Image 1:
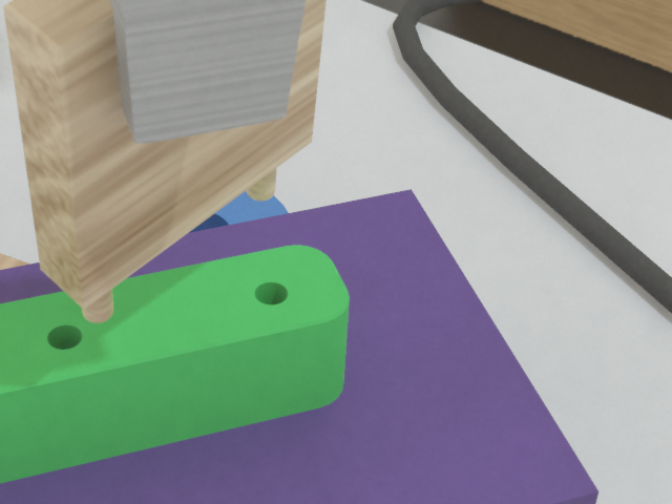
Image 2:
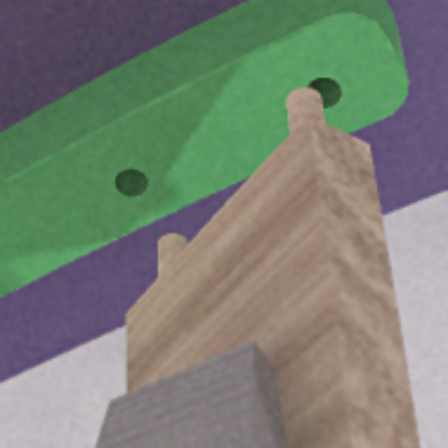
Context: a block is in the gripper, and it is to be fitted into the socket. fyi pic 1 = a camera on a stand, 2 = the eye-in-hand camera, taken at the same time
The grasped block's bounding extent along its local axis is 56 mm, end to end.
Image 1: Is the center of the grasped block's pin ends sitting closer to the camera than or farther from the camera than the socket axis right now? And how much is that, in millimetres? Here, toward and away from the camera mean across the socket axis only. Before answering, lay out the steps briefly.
Image 1: tip at (182, 250), socket at (170, 314)
Image 2: tip at (233, 173), socket at (224, 138)
Let g be the gap along the axis, d the offset away from image 1's camera, and s the offset to the right in image 1
s ≈ 2.0 mm
In image 1 it looks 8.7 mm out along the axis: 0.72 g + 0.69 d = 8.7
In image 2 it looks 4.4 mm out along the axis: 0.52 g - 0.8 d - 0.29 s = 4.4
Solving: g = 11.1 mm, d = 1.0 mm
Answer: farther, 1.0 mm
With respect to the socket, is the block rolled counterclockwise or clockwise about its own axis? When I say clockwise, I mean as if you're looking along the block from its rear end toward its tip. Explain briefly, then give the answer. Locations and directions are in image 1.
Across its tip, its midline runs from (86, 321) to (270, 184)
Matched to the socket, that would run from (59, 277) to (299, 223)
So it's rolled about 27° counterclockwise
Answer: counterclockwise
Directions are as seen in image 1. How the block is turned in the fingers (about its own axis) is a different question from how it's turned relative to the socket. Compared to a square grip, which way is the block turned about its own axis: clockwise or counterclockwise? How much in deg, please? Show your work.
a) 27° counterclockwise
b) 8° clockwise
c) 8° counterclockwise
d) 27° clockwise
Across its tip, its midline runs from (86, 321) to (270, 184)
Square in the fingers, that would run from (59, 278) to (299, 223)
So it's rolled about 27° counterclockwise
Answer: a
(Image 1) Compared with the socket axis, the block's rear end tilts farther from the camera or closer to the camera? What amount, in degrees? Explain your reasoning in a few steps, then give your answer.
If it were straight, the block would be seen about 49° from end-on
It's seen about 36° from end-on
Its rear end leans 49 - 36 = 13° closer to the camera, so its tip points farther from the camera
Answer: closer, 13°
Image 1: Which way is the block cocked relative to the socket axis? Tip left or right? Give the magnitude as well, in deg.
left, 1°
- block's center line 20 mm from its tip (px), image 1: (181, 156)
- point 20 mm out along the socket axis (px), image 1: (165, 205)
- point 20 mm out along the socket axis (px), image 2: (217, 224)
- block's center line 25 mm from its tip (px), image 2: (243, 331)
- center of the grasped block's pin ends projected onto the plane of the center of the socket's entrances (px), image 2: (236, 128)
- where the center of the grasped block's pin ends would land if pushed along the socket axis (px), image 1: (184, 309)
